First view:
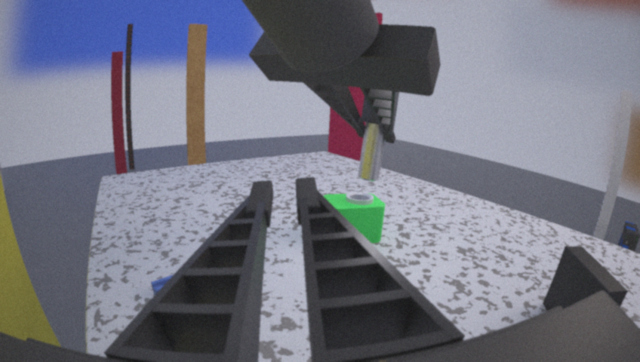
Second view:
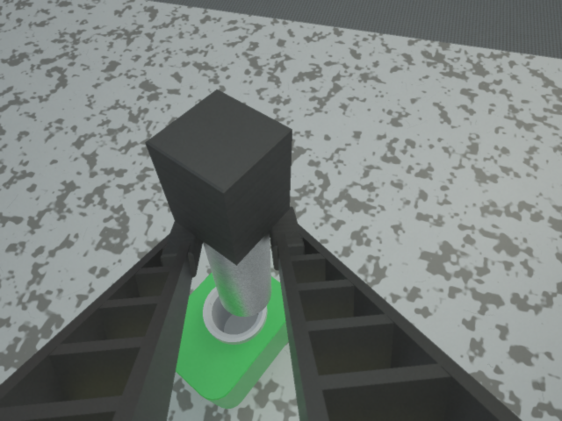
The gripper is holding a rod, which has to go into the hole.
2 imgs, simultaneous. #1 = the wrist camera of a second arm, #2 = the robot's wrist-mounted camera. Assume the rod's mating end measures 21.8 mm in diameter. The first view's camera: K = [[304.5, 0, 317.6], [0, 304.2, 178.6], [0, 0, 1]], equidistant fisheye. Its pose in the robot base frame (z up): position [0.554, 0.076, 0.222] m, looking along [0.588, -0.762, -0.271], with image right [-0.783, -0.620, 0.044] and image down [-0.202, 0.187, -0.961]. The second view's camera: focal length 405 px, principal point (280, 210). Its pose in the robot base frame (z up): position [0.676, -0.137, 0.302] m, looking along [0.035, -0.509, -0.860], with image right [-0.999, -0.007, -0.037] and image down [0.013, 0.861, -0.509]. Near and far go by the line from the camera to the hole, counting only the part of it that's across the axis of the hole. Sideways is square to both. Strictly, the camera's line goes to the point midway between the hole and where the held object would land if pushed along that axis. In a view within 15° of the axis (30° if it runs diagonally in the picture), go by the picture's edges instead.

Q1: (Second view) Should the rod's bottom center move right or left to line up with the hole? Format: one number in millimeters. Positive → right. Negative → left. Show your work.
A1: Bottom at (245, 293), hole at (234, 309)
Gap along the axis ≈ 20.4 mm
Pushed straight in, it lands at (250, 308)
Its miss has a component of 15.4 px right
Scale that way ≈ 2.2 px/mm
Offset = 15.4 / 2.2 = 7.0 mm
Answer: -7.0
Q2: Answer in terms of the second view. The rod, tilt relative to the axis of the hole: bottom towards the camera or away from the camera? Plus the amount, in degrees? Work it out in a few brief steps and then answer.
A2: If it were straight, the rod would be seen about 20° from end-on
It's seen about 24° from end-on
Its top leans 24 - 20 = 4° away from the camera, so its bottom points towards the camera
Answer: Towards, 4 degrees
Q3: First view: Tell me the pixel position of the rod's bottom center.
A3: (367, 178)
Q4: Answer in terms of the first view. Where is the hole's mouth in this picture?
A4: (359, 196)
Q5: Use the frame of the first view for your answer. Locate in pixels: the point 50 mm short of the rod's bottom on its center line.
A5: (375, 131)
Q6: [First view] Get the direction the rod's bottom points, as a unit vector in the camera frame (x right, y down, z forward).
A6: [-0.13, 0.96, 0.23]
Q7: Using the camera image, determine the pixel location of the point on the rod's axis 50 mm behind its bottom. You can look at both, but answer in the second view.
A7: (235, 228)
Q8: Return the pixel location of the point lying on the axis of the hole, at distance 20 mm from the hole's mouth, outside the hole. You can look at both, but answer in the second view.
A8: (228, 295)
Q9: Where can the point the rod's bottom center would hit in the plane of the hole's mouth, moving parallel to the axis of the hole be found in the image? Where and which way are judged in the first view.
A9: (366, 197)
